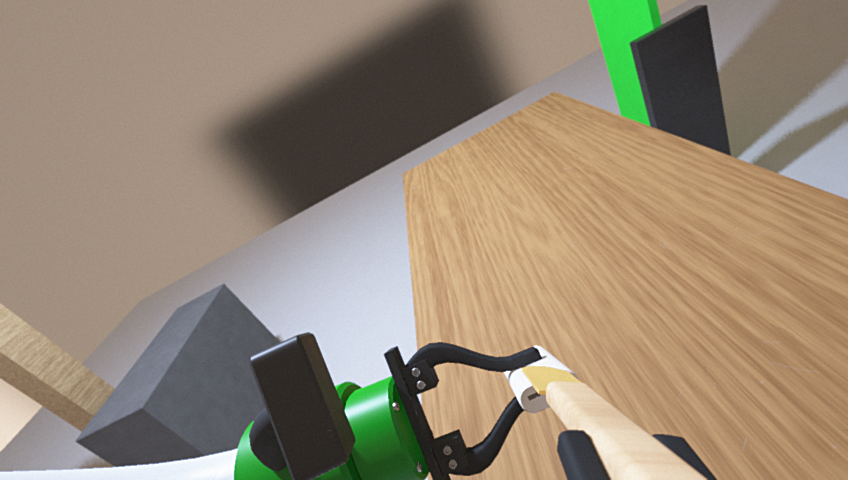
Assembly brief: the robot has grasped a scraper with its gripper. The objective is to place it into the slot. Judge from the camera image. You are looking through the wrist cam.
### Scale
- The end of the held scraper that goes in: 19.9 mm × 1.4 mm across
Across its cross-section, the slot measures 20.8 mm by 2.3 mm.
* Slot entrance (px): (547, 390)
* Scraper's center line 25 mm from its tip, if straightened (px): (552, 379)
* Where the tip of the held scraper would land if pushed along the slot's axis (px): (534, 360)

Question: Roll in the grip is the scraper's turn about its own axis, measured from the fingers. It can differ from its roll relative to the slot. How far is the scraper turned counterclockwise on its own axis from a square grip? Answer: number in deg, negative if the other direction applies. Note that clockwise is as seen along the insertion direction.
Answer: 0.0
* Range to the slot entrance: 22.1 cm

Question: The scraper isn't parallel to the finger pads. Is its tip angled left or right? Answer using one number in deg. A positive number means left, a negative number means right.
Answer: -0.3
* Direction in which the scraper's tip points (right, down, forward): [0.04, 0.10, 0.99]
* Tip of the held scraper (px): (539, 366)
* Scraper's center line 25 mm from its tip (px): (553, 380)

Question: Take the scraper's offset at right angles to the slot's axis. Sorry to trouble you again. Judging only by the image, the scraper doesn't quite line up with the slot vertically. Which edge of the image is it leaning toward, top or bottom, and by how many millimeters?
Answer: Top, 14.0 mm

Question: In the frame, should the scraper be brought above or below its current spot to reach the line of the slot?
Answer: Below
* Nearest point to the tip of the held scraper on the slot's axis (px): (553, 398)

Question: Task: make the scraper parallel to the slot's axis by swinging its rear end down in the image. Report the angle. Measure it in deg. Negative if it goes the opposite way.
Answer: -0.9

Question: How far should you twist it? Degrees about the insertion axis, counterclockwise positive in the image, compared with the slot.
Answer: +26.4

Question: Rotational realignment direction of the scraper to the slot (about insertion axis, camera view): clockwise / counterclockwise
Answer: counterclockwise
